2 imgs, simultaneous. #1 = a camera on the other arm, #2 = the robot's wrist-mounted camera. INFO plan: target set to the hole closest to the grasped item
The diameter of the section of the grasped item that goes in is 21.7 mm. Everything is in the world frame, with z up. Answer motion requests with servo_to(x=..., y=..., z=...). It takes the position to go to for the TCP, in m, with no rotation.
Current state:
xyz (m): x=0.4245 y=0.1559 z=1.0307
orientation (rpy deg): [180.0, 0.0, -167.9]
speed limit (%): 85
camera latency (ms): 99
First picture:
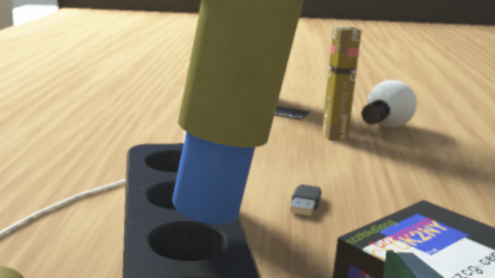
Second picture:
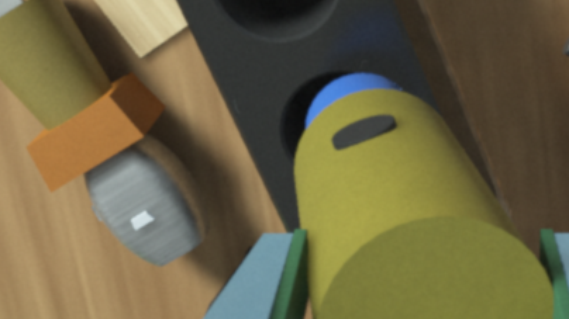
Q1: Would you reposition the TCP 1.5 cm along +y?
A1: servo_to(x=0.4245, y=0.1709, z=1.0307)
